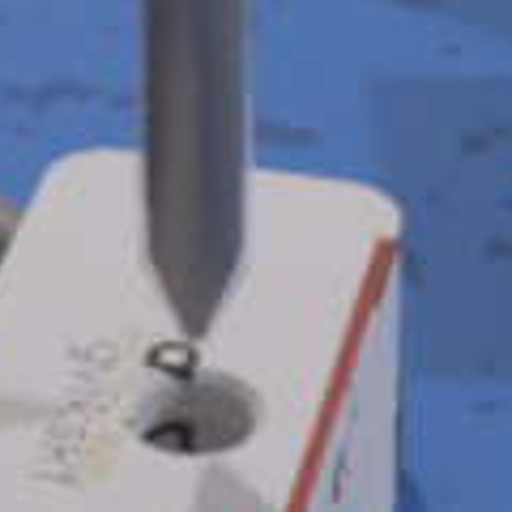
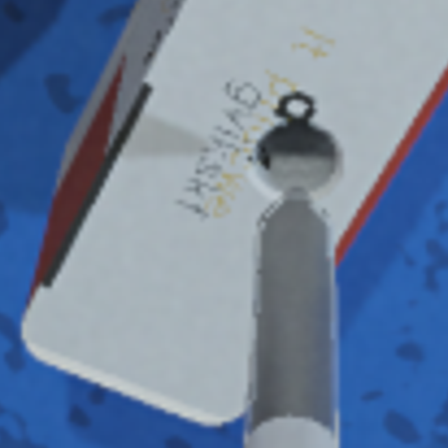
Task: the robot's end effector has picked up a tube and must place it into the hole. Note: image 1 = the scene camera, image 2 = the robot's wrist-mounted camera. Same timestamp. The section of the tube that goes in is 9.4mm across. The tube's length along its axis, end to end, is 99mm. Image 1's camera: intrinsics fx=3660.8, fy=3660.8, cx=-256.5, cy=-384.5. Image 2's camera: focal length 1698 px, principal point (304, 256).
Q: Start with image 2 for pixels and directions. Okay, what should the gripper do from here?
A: It's lined up and straight, so slide it straight in.
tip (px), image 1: (194, 339)
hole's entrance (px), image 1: (192, 410)
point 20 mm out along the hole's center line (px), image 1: (191, 212)
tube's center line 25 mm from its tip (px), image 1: (193, 85)
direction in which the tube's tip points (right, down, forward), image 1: [0.05, 0.91, 0.41]
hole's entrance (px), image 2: (295, 162)
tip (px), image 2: (296, 194)
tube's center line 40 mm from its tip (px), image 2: (292, 397)
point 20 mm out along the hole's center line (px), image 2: (293, 249)
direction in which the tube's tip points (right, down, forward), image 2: [0.01, -0.55, 0.83]
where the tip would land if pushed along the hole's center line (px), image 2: (296, 164)
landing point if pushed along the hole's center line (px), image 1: (195, 411)
